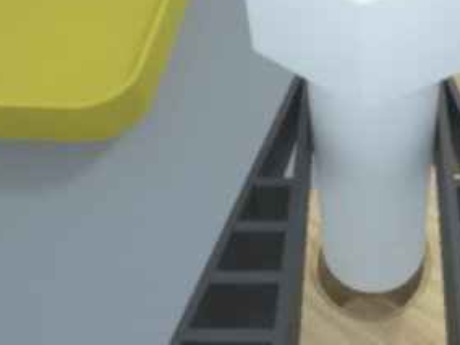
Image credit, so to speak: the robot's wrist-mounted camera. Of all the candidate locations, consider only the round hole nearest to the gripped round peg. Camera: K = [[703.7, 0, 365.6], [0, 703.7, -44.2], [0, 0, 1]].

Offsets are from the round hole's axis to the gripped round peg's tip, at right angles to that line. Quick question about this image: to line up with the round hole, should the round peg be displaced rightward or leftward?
It should be displaced leftward.
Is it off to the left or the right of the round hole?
right
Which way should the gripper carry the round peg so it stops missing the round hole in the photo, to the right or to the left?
It should carry it to the left.
